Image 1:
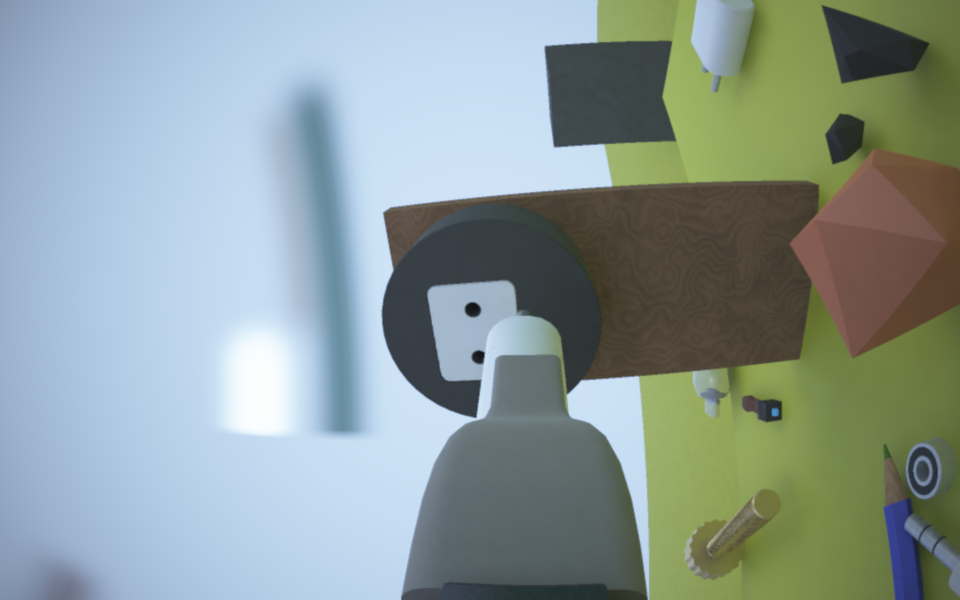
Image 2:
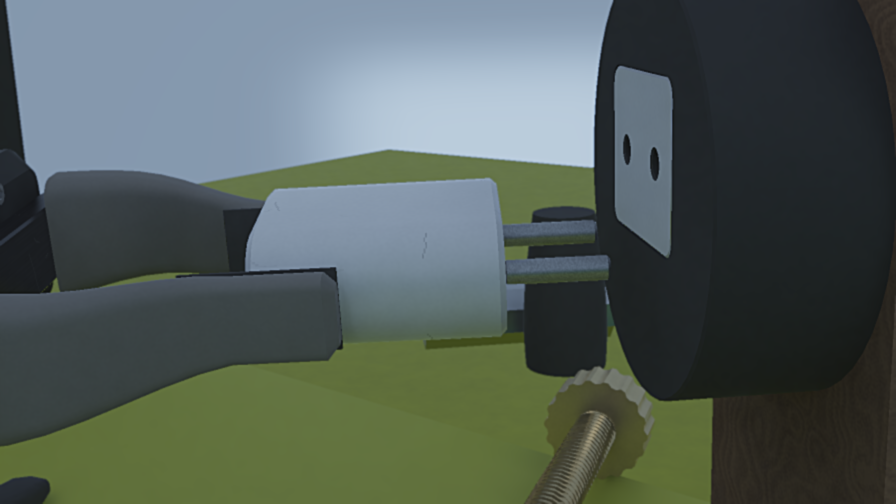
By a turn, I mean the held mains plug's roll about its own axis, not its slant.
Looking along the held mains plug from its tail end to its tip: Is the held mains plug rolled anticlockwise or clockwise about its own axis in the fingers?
Clockwise

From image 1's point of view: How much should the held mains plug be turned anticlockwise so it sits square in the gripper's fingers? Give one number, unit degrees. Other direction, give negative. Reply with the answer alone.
3
